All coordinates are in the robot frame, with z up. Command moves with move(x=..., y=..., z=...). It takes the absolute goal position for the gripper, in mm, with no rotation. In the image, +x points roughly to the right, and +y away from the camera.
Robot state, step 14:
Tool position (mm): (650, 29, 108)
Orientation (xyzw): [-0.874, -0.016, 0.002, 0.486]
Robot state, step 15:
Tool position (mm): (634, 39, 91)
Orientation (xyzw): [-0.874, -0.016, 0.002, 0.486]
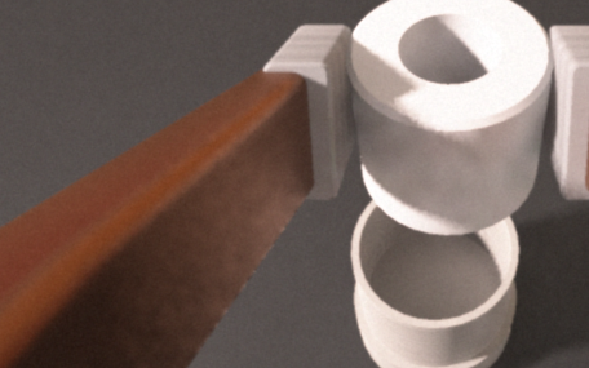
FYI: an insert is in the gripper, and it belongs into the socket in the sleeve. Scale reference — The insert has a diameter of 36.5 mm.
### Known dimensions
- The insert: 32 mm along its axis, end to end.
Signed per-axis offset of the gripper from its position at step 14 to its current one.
(-16, 10, -17)
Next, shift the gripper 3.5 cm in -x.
move(x=599, y=39, z=91)
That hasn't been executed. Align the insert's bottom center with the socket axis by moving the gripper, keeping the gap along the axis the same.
move(x=631, y=34, z=91)
